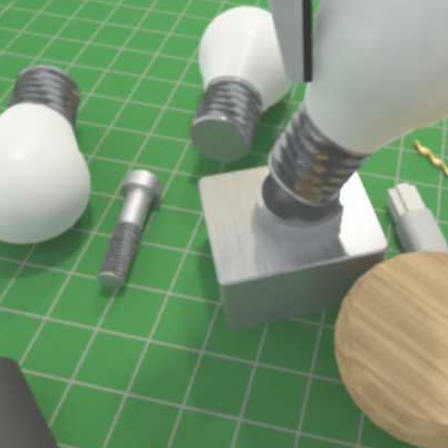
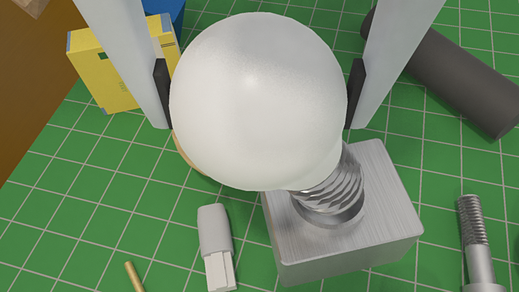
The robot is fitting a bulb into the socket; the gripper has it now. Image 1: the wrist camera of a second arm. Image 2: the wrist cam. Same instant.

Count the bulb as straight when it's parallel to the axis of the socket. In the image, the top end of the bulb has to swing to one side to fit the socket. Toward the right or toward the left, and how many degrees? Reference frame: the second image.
Toward the right, 24.7°
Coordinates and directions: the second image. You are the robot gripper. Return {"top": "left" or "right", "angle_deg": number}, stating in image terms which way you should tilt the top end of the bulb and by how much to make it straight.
{"top": "right", "angle_deg": 24.7}
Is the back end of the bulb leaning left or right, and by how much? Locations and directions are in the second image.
Left, 24.7°
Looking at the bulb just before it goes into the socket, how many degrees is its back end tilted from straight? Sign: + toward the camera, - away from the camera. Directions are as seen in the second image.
+9.8°
